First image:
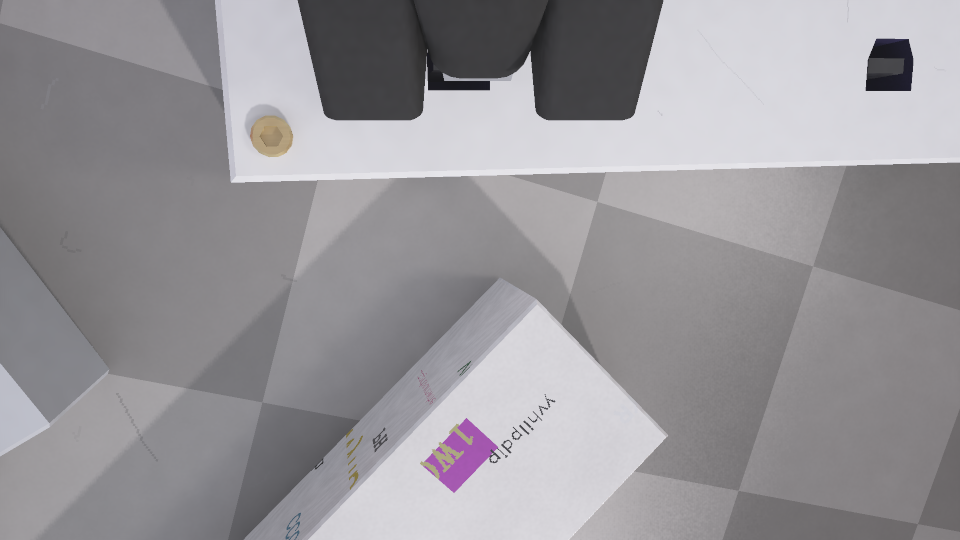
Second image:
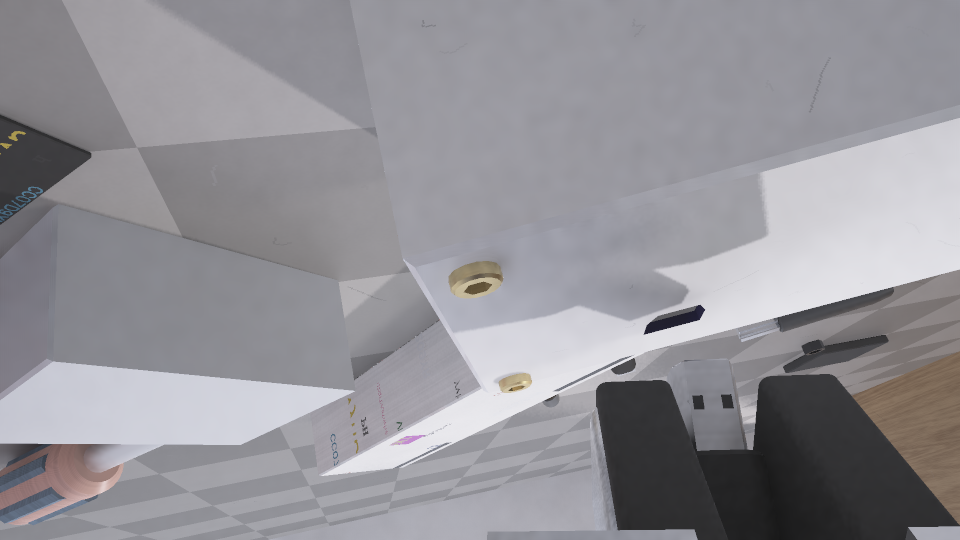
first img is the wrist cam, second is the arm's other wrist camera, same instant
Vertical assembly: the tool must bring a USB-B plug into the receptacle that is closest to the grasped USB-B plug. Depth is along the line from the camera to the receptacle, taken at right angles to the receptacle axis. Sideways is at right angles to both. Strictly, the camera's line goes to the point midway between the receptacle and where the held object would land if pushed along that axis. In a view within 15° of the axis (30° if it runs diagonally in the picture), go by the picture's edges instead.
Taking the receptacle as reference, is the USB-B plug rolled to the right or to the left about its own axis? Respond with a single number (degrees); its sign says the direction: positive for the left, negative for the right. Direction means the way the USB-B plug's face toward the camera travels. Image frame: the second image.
-2
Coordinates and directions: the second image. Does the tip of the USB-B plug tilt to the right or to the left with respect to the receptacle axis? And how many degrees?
Right, 11°
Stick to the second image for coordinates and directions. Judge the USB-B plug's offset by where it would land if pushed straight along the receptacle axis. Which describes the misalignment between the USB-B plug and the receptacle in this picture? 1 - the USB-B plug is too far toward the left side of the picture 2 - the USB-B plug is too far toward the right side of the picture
2
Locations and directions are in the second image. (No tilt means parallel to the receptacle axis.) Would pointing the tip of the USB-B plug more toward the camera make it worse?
No
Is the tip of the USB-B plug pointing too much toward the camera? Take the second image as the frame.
No
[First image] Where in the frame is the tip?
[477, 49]
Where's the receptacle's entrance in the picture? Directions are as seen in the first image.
[458, 60]
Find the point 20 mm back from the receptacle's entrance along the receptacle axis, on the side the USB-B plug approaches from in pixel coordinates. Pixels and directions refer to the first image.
[497, 26]
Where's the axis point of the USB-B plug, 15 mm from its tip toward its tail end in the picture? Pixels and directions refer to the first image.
[479, 11]
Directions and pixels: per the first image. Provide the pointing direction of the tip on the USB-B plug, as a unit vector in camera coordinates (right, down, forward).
[0.00, -0.11, 0.99]
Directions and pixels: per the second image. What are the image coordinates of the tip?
[700, 367]
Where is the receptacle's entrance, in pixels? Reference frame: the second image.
[675, 319]
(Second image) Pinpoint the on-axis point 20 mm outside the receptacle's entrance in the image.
[729, 463]
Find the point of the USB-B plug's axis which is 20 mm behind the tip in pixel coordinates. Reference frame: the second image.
[725, 525]
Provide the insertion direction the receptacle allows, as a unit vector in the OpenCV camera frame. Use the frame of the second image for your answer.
[-0.22, -0.89, 0.39]
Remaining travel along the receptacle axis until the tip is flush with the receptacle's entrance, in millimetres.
7.4 mm
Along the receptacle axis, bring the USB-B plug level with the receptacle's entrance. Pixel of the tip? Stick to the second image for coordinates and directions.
[681, 317]
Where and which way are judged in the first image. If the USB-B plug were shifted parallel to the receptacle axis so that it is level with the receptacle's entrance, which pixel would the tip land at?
[465, 60]
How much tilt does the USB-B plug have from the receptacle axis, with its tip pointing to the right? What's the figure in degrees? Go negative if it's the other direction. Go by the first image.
12
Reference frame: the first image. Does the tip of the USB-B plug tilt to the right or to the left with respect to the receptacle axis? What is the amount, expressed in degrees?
Right, 12°
